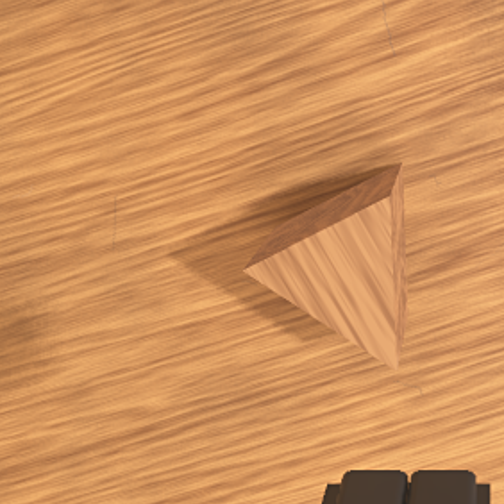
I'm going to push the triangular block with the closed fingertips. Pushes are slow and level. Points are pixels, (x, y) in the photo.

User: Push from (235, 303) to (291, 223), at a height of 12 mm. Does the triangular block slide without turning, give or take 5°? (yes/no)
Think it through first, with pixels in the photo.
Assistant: In the photo, it goes mostly up.
The center of mass is at (353, 257). Projected to the push's height, it's at (357, 248).
The push's line passes left of the center of mass.
Pushing up, left of the center of mass, turns it clockwise.
Answer: no
